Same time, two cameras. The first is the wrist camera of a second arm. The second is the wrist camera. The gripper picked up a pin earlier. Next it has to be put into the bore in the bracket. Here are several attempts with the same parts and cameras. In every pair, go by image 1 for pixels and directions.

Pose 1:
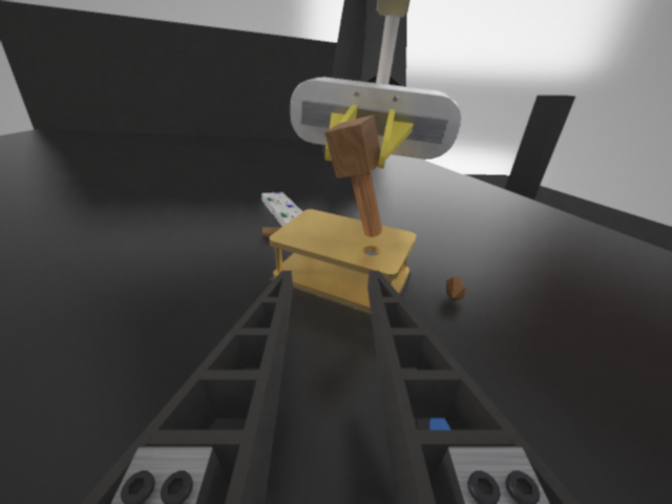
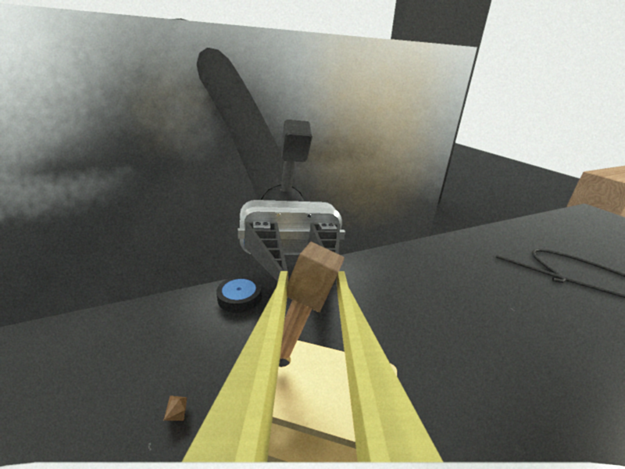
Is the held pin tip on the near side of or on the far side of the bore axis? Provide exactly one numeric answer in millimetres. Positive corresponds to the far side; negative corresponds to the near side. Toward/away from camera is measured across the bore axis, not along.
4.9
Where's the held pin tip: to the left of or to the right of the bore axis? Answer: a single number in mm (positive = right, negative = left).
0.2
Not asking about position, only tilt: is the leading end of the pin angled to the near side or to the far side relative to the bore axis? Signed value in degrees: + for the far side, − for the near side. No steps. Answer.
-1
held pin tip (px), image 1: (373, 233)
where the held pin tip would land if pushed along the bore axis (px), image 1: (372, 247)

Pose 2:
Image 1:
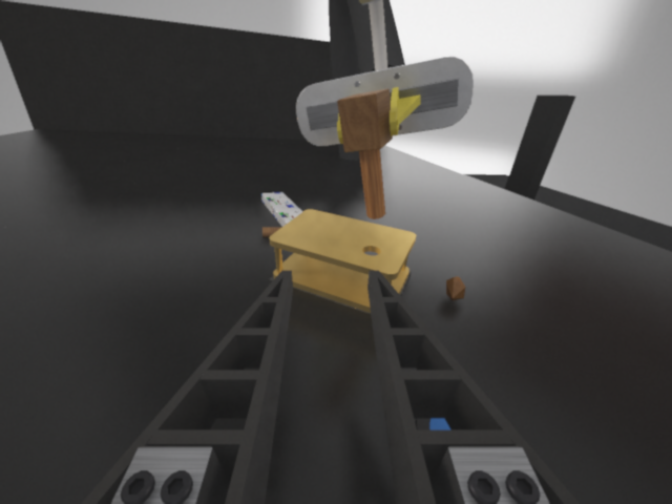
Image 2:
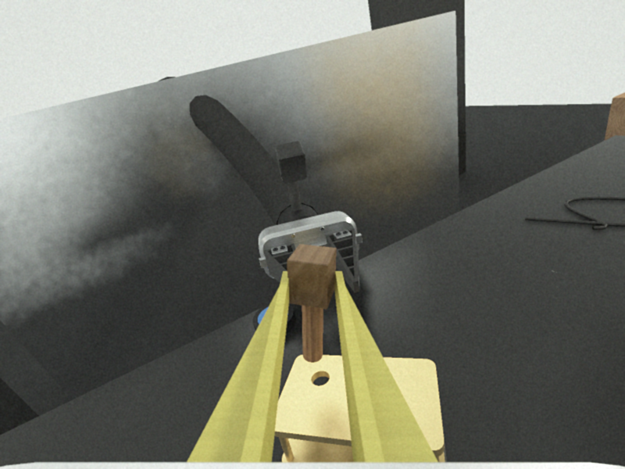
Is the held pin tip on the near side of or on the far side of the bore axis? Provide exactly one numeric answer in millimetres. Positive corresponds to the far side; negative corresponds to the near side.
5.6
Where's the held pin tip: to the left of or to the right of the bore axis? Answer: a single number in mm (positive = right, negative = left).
0.6
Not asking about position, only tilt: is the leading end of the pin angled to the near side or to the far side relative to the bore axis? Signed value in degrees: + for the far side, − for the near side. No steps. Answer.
-1
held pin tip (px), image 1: (376, 216)
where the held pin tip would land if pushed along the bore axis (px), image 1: (372, 246)
